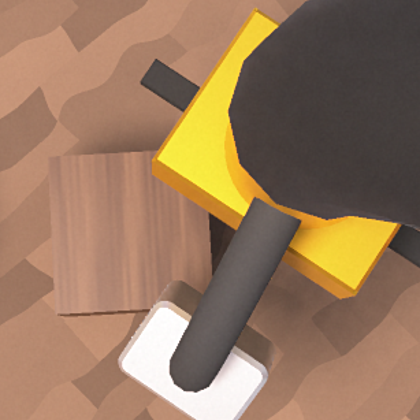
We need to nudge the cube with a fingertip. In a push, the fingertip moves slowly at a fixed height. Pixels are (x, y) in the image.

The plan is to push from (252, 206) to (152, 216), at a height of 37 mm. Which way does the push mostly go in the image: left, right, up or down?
left

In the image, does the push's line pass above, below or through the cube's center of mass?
Above it

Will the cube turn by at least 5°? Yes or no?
Yes
